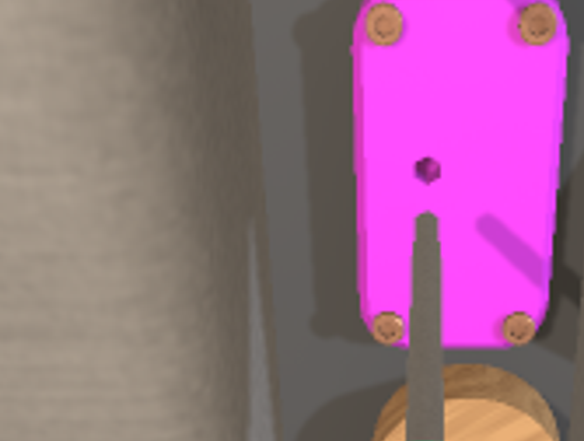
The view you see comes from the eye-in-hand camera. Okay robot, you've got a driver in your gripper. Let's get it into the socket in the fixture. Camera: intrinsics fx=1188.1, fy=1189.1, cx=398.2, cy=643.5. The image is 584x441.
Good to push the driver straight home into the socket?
Yes. It's lined up and straight, so slide it straight in.

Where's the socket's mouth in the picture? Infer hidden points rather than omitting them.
(427, 170)

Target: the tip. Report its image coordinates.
(426, 223)

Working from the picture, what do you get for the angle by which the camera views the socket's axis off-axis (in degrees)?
18

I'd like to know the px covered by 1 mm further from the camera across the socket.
5.8

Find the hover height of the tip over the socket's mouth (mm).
25.3

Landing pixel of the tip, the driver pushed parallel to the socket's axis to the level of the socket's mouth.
(427, 170)
